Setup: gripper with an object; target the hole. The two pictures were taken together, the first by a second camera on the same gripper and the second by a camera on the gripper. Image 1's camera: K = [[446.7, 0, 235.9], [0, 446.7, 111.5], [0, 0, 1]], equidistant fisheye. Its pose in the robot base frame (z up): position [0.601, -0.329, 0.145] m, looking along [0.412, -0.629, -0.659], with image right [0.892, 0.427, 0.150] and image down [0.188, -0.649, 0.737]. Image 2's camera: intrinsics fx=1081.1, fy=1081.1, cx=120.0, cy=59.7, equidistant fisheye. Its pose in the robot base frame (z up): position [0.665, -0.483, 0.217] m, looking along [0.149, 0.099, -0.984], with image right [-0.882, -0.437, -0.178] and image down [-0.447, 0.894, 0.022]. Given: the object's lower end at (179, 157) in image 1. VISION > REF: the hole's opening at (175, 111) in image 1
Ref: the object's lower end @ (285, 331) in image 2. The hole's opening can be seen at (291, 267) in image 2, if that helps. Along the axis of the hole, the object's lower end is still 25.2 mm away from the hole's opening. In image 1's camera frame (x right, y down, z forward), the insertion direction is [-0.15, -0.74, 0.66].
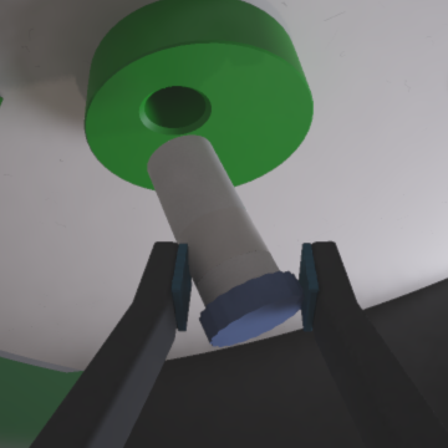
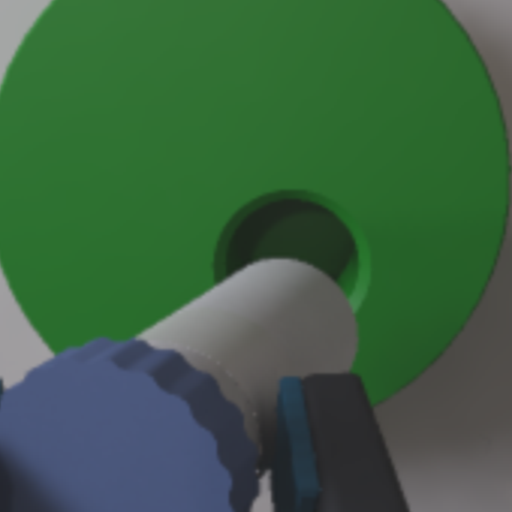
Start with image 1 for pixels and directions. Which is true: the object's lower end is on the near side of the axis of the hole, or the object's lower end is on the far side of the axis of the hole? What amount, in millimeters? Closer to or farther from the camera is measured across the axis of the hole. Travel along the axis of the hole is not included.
Near side, 4.6 mm
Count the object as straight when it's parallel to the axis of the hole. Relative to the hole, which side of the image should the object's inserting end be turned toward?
Right
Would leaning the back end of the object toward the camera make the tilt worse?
Yes
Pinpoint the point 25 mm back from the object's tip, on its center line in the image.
(206, 216)
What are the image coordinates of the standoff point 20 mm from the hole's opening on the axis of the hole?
(179, 153)
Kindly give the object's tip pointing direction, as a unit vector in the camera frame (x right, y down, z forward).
[-0.41, -0.66, 0.63]
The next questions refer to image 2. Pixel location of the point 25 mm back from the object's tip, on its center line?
(228, 381)
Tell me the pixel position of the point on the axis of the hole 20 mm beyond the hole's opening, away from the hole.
(289, 294)
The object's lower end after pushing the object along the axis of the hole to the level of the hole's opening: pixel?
(289, 292)
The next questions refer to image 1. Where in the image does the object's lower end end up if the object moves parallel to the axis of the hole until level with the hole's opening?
(174, 103)
